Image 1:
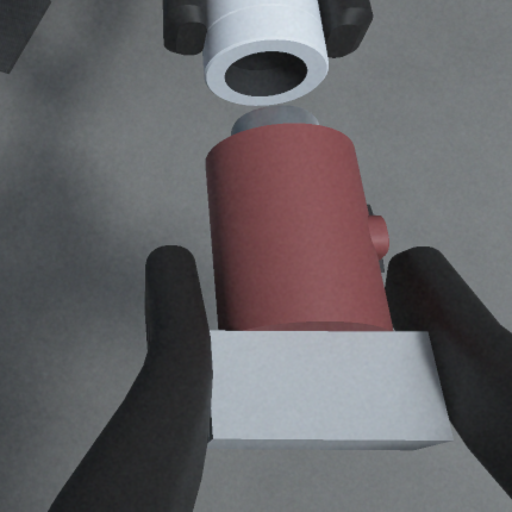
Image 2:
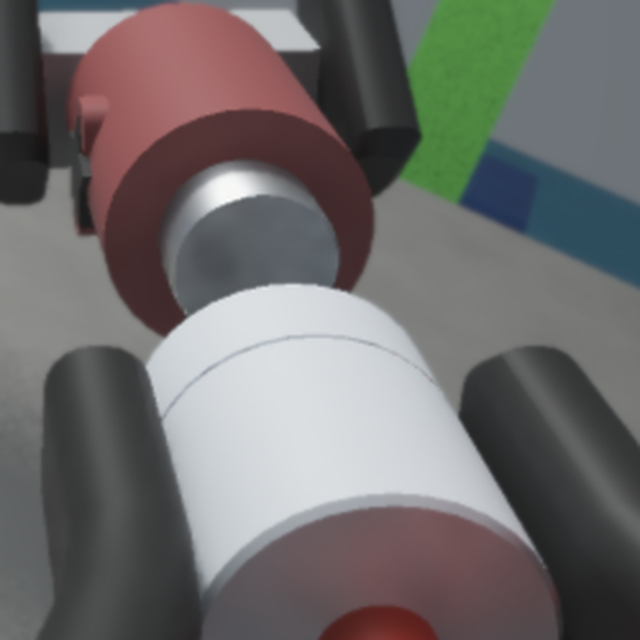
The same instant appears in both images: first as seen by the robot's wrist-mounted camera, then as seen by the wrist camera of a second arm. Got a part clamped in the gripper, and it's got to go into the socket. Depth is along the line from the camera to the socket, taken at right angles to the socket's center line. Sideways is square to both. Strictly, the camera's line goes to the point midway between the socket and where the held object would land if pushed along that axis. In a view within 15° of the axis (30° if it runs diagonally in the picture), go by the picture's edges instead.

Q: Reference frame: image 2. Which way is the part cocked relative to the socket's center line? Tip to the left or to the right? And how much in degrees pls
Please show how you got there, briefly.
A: Tip at (256, 268)
30 mm back along its center line: (184, 123)
If it were straight, that would be at (191, 121)
The difference has a component of 7.2 px to the left
At about 10.13 px/mm, that's 7.2 / 10.13 = 0.7 mm
Its back end leans asin(0.7 / 30) = 1° that way, so its tip points to the right
So: right, 1°
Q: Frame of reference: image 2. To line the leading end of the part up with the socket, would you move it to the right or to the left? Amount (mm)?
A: left, 2.6 mm
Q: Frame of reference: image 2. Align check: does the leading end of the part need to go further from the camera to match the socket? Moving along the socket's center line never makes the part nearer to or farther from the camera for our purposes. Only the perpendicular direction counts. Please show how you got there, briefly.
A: Image 2: tip at (256, 268), socket at (279, 413)
Image 1: tip at (273, 126), socket at (265, 75)
Let g be the gap along the axis, d the offset away from image 2's camera, and s the offset to the right in image 2
s ≈ 2.6 mm
In image 2 it looks 11.0 mm out along the axis: 0.59 g - 0.8 d + 0.02 s = 11.0
In image 1 it looks 8.4 mm out along the axis: 0.83 g + 0.43 d - 0.34 s = 8.4
Solving: g = 13.2 mm, d = -3.9 mm
So: yes
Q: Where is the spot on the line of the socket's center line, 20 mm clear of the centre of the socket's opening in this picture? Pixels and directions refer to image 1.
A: (277, 177)
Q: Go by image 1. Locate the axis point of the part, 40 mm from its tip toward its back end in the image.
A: (312, 393)
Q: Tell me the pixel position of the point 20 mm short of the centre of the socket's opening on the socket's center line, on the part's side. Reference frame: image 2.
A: (225, 277)
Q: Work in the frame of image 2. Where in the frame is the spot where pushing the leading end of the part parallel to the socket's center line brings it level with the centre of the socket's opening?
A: (295, 358)
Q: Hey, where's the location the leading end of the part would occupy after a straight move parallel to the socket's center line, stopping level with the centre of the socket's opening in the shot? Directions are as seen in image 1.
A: (265, 59)
